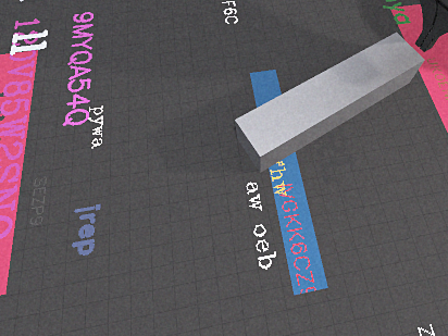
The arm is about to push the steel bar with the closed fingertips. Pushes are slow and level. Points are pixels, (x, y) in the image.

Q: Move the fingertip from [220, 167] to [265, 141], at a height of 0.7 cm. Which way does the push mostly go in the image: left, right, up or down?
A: right

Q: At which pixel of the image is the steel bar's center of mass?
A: [331, 99]

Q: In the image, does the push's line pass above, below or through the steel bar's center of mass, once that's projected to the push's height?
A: Through it

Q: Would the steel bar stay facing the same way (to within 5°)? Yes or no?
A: Yes
